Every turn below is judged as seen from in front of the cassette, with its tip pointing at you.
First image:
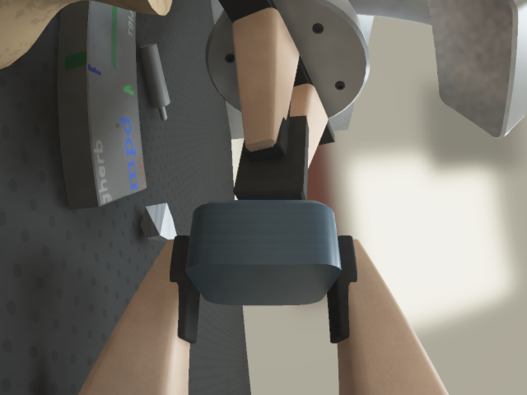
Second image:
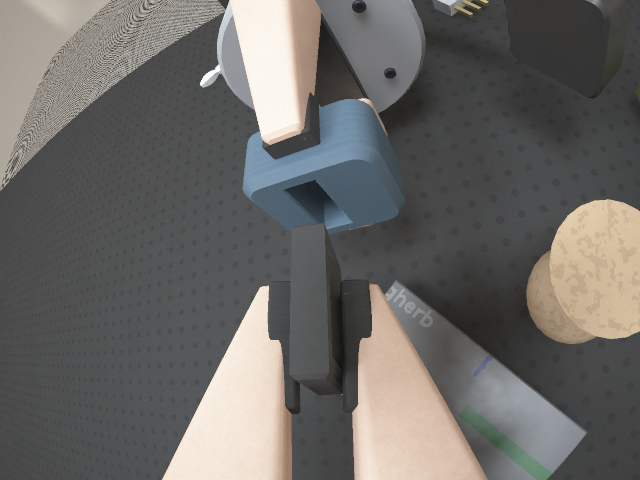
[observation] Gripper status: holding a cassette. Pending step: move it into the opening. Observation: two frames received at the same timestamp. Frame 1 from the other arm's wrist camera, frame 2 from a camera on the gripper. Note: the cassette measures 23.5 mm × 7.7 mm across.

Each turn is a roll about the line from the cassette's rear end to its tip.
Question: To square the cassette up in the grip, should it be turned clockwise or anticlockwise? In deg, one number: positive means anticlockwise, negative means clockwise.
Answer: 12
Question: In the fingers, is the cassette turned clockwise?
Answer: yes
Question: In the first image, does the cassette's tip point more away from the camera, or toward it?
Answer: toward
